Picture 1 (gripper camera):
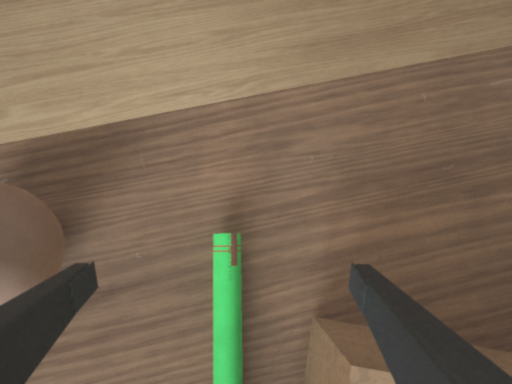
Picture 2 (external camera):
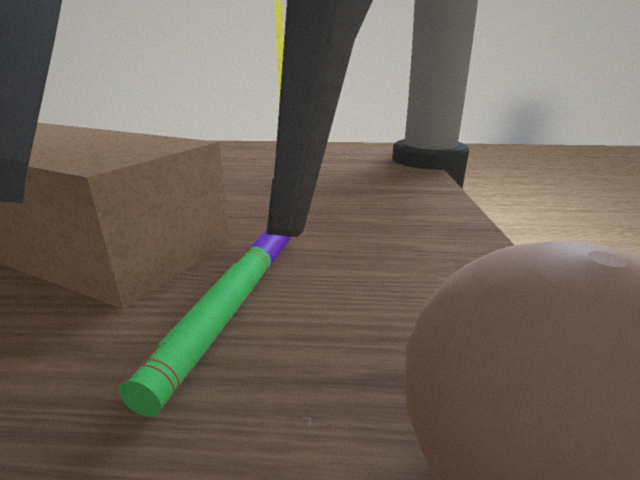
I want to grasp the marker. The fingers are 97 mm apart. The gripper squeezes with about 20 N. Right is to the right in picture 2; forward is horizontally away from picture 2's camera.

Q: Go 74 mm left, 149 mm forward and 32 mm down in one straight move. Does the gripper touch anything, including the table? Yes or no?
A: Yes
